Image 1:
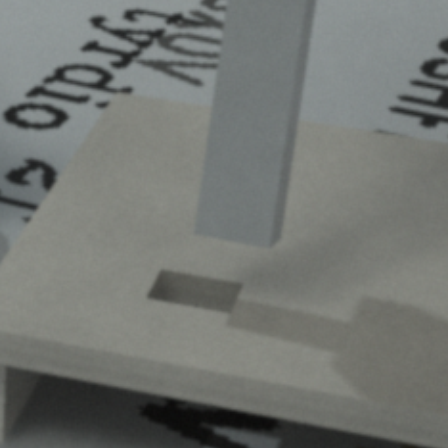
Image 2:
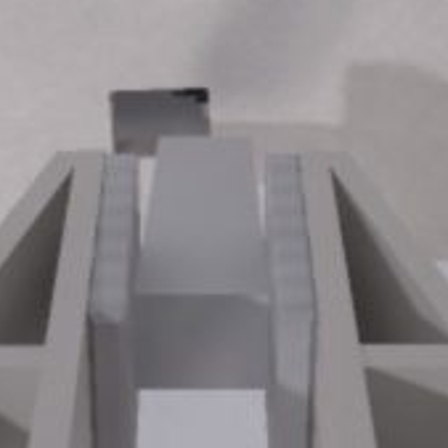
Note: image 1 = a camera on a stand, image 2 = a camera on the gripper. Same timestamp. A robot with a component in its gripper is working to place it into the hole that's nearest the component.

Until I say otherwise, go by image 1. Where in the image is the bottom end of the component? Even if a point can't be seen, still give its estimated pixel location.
(237, 236)
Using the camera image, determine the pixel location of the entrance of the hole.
(195, 290)
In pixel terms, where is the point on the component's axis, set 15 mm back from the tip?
(255, 115)
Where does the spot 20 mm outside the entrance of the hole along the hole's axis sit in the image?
(206, 144)
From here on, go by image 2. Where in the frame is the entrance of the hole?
(160, 123)
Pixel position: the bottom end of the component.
(205, 169)
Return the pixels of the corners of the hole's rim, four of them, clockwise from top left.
(108, 91), (208, 87), (212, 155), (113, 158)
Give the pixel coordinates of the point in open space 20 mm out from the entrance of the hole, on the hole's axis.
(152, 218)
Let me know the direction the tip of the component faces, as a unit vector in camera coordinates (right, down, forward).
[0.01, -0.14, 0.99]
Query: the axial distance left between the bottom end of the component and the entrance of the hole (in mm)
8.9 mm
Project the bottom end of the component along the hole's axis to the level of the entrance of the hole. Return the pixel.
(206, 129)
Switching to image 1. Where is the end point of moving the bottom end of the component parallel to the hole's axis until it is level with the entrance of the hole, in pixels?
(232, 301)
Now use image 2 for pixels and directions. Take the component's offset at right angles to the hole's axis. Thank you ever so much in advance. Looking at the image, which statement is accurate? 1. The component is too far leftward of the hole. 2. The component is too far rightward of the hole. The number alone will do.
2
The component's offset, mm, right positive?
4.9 mm
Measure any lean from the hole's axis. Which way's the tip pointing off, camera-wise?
Away from the camera.
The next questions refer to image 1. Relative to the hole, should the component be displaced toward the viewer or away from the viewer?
Away from the viewer
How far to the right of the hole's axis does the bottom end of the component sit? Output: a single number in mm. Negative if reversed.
4.6
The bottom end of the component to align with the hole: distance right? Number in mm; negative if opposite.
-4.6
